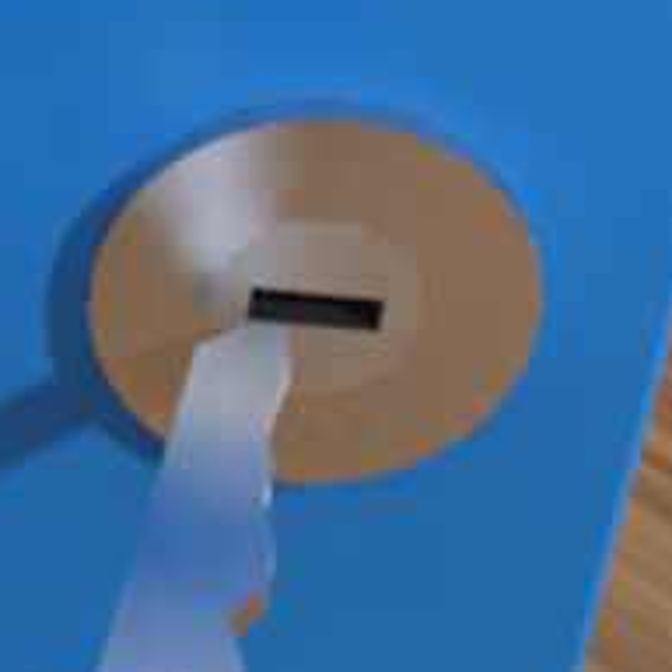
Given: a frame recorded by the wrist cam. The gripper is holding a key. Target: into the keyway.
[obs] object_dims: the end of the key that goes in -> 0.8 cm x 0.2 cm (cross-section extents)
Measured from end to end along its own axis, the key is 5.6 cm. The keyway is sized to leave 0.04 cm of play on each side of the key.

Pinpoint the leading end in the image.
[266, 337]
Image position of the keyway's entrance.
[315, 309]
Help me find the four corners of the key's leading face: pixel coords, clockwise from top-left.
[248, 323], [285, 328], [284, 352], [247, 347]
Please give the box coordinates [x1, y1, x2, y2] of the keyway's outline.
[245, 286, 385, 332]
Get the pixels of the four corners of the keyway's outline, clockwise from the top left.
[251, 286], [385, 299], [378, 332], [245, 319]
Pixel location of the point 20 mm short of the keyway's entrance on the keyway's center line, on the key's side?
[335, 525]
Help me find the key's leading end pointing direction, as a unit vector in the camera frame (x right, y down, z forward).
[0.21, -0.44, 0.87]
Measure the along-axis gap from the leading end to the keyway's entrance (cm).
0.19
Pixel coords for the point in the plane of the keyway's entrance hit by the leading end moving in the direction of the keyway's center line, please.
[265, 319]
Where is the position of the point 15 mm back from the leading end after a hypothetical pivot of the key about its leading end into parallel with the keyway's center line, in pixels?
[276, 499]
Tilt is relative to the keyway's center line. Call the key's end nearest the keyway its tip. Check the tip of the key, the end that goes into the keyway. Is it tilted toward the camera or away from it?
Away from it
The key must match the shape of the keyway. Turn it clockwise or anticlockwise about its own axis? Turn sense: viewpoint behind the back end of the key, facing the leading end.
clockwise
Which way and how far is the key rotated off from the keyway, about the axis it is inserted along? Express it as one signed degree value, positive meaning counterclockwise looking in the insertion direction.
+6.2°
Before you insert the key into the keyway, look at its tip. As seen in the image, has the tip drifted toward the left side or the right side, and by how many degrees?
The right side, 11.5 degrees
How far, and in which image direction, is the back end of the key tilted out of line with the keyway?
11.5° to the left
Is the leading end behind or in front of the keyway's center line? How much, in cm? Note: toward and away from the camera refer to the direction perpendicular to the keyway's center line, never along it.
0.06 cm behind
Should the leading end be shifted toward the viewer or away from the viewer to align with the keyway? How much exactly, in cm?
0.06 cm toward
